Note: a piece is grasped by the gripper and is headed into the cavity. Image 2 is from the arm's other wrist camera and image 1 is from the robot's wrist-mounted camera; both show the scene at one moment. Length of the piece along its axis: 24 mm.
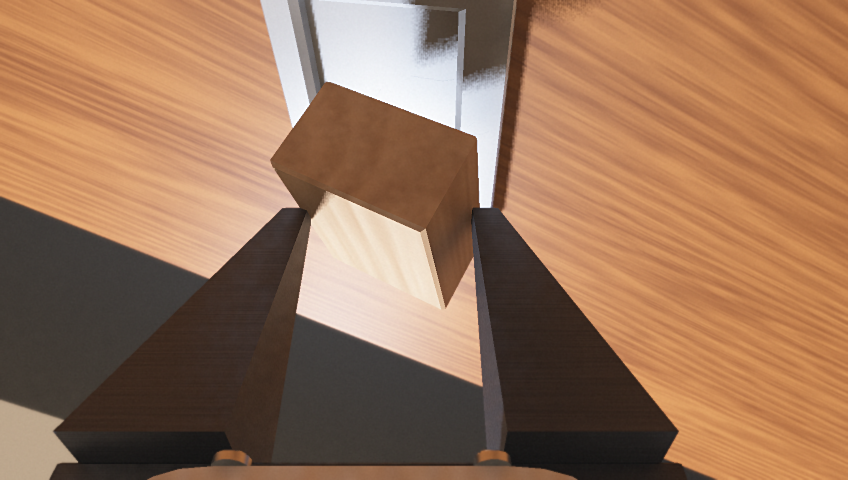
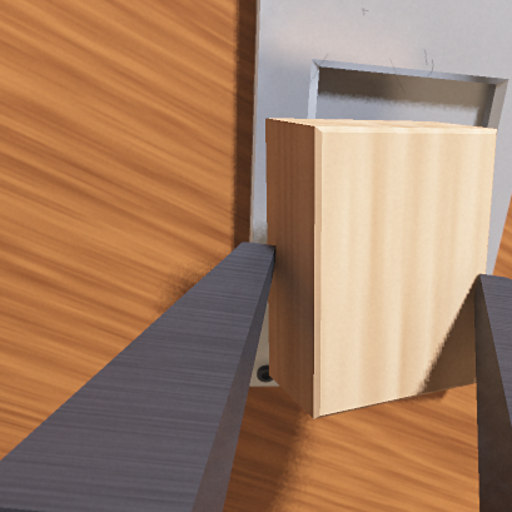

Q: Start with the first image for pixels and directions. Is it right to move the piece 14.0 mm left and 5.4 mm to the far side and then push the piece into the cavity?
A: Not yet. Tilt the piece's tail end 12° right and 21° to the near side, pivoting on its leading end. Then make that move, and guide it straight in.

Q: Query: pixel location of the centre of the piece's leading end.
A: (415, 169)

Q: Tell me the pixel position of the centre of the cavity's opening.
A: (382, 102)

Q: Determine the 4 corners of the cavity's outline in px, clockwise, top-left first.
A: (294, 2), (457, 16), (452, 180), (328, 165)

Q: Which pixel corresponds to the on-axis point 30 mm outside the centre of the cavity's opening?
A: (355, 173)

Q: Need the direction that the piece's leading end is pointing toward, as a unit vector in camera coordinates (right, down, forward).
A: [0.47, -0.82, 0.31]

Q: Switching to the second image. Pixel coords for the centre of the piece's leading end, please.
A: (349, 245)

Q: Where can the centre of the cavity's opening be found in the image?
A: (395, 193)

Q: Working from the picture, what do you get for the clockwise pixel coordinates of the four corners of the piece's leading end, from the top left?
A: (268, 122), (426, 125), (415, 344), (271, 369)

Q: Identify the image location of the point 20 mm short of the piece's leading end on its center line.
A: (398, 267)

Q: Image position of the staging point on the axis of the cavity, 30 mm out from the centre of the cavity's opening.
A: (422, 251)

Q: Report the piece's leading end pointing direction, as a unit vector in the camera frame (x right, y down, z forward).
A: [-0.53, -0.27, 0.80]

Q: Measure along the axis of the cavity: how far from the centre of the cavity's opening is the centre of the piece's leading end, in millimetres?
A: 26.8 mm

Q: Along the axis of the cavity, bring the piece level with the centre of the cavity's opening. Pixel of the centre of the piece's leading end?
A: (335, 193)

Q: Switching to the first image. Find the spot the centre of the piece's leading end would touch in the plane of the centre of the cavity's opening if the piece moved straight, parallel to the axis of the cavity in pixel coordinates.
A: (433, 104)

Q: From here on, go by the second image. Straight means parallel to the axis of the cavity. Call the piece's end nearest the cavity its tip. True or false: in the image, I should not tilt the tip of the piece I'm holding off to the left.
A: True

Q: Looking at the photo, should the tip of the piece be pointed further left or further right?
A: It should be pointed further right.

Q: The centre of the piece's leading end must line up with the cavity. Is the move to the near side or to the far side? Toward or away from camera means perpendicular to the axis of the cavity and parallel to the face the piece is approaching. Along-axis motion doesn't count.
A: Far side

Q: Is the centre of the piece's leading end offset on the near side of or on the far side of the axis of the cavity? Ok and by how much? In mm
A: Near side, 5.5 mm
